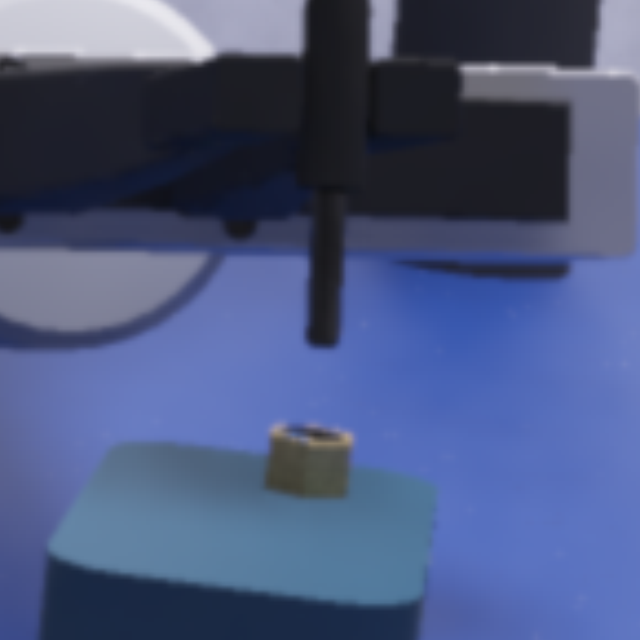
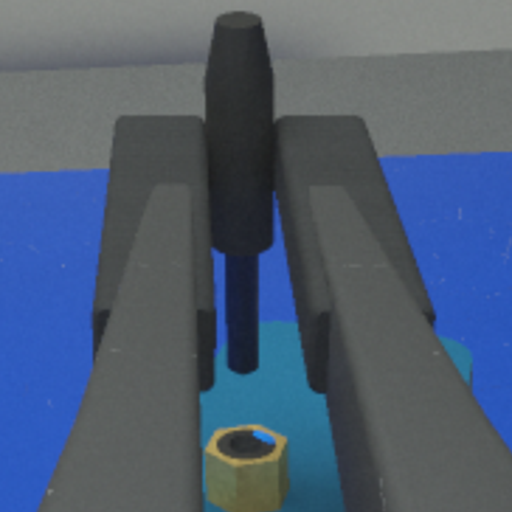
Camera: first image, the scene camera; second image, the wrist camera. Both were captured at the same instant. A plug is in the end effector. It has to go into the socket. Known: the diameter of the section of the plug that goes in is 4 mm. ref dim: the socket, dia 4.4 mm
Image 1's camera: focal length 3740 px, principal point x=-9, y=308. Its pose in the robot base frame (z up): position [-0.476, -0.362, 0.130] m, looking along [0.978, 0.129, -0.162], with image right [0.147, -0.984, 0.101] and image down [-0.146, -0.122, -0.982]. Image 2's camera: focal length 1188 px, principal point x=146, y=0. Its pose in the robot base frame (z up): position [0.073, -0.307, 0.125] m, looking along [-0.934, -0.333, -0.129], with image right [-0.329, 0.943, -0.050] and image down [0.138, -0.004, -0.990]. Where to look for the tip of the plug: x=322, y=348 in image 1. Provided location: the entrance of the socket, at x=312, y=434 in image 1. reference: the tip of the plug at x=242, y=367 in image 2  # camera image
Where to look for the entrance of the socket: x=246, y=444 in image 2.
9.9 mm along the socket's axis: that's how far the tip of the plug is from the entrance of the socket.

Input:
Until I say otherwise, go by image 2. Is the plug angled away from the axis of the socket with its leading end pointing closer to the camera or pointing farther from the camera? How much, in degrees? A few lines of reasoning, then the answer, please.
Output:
If it were straight, the plug would be seen about 65° from end-on
It's seen about 53° from end-on
Its back end leans 65 - 53 = 12° closer to the camera, so its leading end points farther from the camera
So: Farther, 12°
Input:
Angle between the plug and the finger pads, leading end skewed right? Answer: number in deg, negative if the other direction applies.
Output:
2
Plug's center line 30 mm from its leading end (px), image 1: x=334, y=82
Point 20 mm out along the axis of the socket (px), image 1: x=332, y=259
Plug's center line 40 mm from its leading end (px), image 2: x=239, y=64
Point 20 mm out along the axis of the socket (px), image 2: x=239, y=288
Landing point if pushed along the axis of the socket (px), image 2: x=246, y=444
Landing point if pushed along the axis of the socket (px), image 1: x=312, y=434
